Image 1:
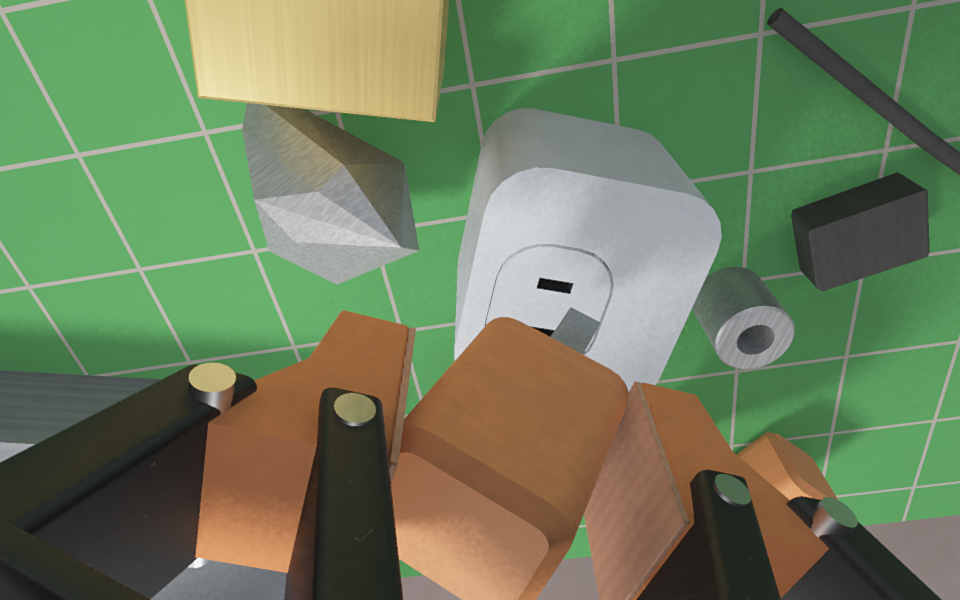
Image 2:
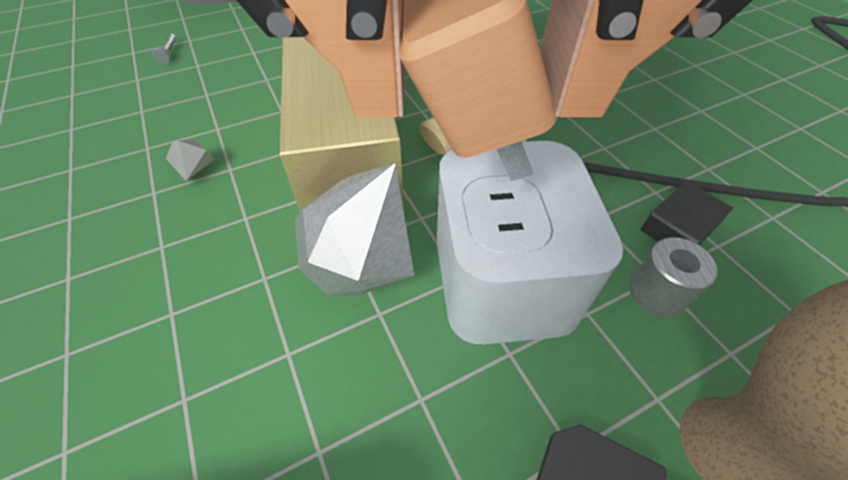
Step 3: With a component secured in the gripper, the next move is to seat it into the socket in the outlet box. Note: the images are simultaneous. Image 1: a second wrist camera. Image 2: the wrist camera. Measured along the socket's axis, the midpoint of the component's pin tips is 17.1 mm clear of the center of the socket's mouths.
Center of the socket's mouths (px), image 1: (547, 310)
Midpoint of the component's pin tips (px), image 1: (572, 341)
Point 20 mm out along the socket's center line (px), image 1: (558, 367)
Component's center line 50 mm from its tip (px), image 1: (457, 531)
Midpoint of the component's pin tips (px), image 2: (518, 160)
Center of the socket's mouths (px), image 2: (506, 211)
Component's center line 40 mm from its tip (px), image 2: (471, 42)
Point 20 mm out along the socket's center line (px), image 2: (517, 163)
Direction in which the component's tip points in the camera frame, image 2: [0.43, 0.50, 0.75]
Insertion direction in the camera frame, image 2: [0.00, 0.62, 0.79]
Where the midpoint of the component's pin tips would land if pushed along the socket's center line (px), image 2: (509, 200)
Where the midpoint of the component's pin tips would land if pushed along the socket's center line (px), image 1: (561, 294)

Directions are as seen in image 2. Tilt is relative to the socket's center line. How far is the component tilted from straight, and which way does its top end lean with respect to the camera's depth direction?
12 degrees, top end toward the camera

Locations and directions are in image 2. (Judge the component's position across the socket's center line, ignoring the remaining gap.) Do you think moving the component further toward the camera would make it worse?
No

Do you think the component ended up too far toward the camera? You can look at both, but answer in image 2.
No

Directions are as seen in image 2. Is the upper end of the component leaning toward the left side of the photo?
Yes

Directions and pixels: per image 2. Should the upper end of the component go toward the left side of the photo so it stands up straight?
No

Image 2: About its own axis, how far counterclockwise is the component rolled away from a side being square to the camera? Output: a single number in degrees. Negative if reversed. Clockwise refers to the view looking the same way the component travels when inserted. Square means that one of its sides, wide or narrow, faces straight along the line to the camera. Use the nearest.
-8

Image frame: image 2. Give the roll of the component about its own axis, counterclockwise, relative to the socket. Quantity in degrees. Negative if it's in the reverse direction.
-6

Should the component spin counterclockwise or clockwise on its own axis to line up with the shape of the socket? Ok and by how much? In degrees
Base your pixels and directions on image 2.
Counterclockwise, 6°

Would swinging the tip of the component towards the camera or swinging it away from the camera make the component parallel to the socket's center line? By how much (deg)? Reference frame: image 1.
Towards, 10°

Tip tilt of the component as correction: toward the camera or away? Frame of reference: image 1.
As correction, the tip should be tilted 10° toward the camera.
